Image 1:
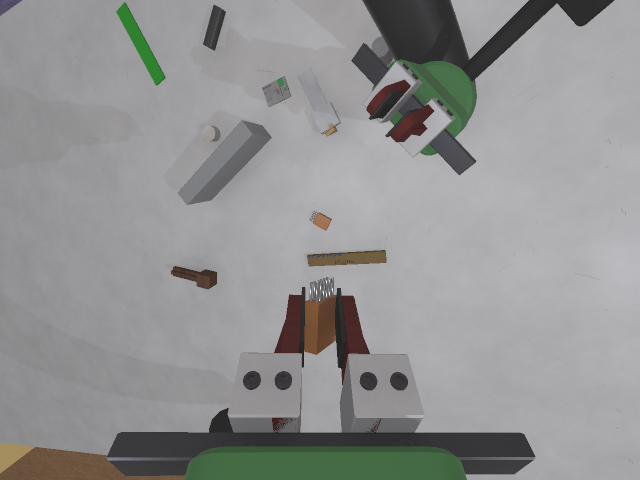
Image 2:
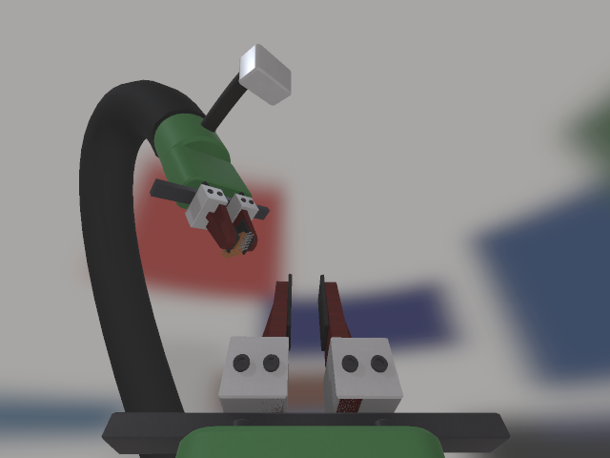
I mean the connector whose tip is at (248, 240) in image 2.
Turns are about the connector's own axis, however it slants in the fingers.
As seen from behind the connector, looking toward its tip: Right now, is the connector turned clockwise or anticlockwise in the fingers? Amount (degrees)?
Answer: Anticlockwise, 31°
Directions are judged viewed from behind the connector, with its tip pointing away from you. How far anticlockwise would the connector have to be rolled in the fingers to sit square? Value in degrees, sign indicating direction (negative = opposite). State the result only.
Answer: -31
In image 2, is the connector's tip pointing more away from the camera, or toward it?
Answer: Toward
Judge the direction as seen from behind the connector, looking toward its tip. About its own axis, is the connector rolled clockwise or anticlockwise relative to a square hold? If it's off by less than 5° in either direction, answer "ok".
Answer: Anticlockwise
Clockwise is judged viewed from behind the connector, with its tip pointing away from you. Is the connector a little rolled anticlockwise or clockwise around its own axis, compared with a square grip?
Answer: Anticlockwise
